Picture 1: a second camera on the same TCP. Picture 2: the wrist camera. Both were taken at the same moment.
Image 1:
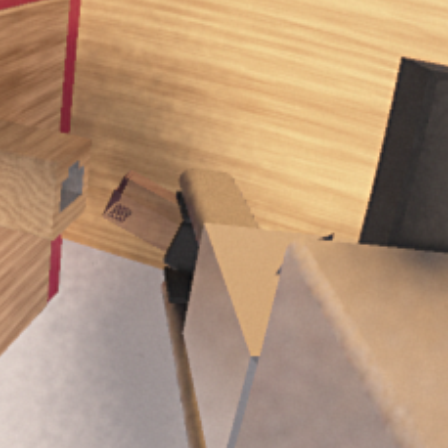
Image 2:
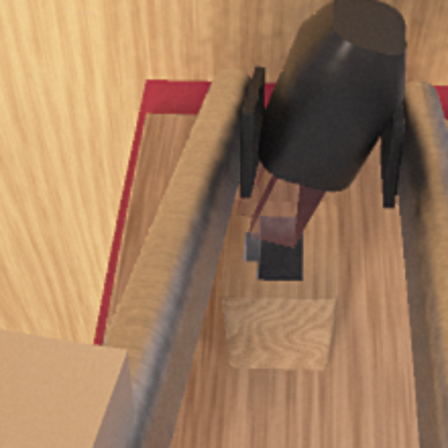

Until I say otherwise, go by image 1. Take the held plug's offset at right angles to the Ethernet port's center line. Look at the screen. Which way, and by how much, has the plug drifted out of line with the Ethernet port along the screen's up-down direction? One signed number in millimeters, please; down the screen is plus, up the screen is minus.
-0.9 mm
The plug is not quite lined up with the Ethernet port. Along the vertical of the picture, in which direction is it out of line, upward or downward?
Upward
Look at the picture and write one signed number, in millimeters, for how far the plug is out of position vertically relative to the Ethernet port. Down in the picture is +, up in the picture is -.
-0.9 mm
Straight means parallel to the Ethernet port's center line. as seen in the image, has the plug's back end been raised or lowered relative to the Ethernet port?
it's been lowered.
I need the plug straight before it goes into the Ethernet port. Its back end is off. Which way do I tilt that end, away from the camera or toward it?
Toward the camera.
